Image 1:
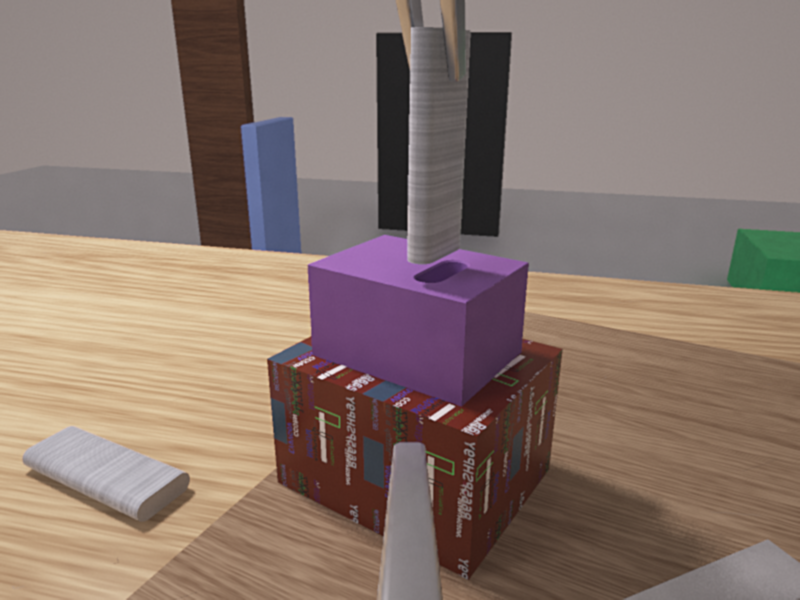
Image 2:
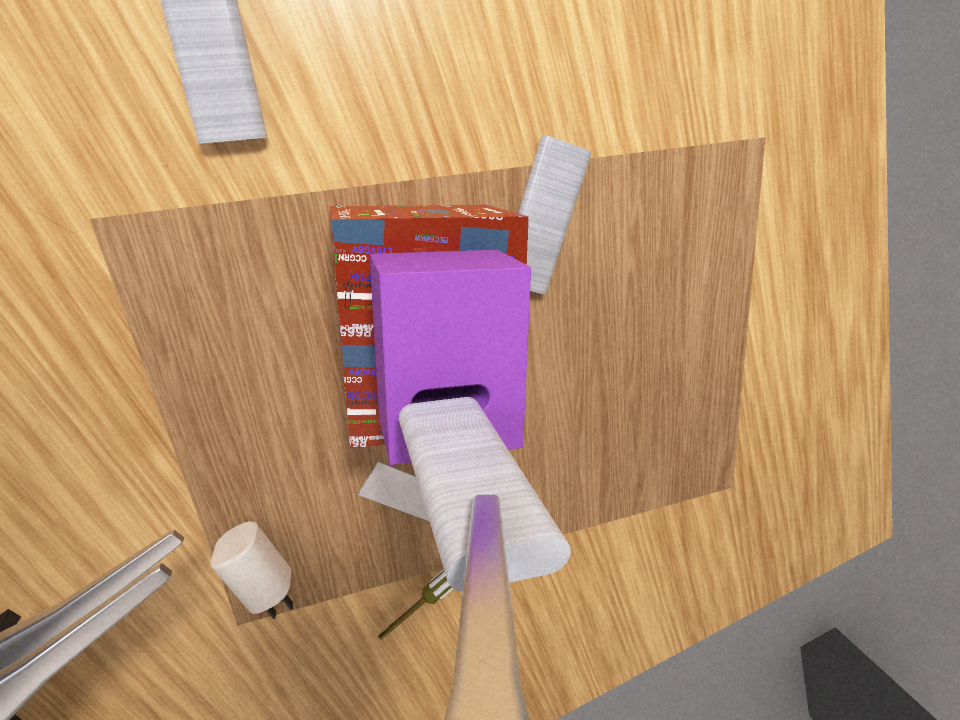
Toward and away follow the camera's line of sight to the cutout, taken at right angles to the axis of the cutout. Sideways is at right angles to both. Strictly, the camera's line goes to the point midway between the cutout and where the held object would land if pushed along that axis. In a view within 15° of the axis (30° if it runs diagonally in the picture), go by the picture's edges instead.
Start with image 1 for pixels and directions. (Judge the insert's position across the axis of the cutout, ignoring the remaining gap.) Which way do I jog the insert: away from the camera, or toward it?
away
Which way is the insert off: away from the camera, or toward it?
toward
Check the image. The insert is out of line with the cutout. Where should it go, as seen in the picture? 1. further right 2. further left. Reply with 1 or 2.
1
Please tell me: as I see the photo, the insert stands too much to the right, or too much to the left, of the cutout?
Too much to the left
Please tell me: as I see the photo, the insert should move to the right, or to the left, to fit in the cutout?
To the right
